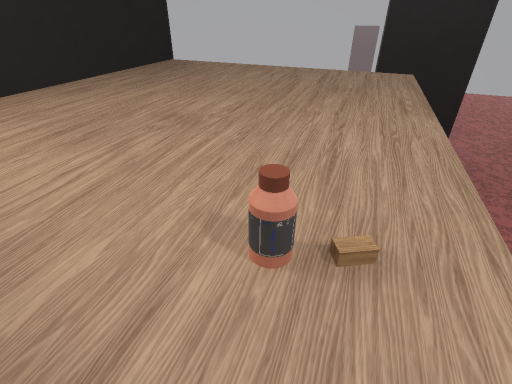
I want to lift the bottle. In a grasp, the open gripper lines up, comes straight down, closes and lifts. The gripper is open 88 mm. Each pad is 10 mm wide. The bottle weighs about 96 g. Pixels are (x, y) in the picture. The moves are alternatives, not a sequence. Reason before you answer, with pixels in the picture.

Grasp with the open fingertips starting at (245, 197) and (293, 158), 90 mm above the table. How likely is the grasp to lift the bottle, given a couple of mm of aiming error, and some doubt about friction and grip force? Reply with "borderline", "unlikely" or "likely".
Way in: clear.
The fingers overlap it by 6 mm from their tips.
Width at the pads: 27 mm
Once gripped, the pads press on it head-on.
Weight: about 96 g
Center of mass: (272, 220), 2 mm horizontally from the middle of where it's gripped
The pads can hold that.
Answer: likely

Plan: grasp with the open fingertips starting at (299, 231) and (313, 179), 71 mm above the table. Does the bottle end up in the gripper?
Way in: clear.
Between the pads: nothing. They close 6 mm to the side of it.
Answer: No

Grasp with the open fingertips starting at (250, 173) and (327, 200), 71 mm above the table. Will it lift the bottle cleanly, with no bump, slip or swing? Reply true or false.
Way in: clear.
The fingers overlap it by 6 mm from their tips.
They meet a corner or a slope.
That's too steep for friction to hold.
Answer: false

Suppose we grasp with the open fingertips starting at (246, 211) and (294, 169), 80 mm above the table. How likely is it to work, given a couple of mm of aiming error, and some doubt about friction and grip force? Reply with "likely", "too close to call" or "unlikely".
Way in: clear.
The fingers overlap it by 17 mm from their tips.
Width at the pads: 28 mm
Once gripped, the pads press on it head-on.
Weight: about 96 g
Center of mass: (272, 220), 1 mm horizontally from the middle of where it's gripped
The pads can hold that.
Answer: likely
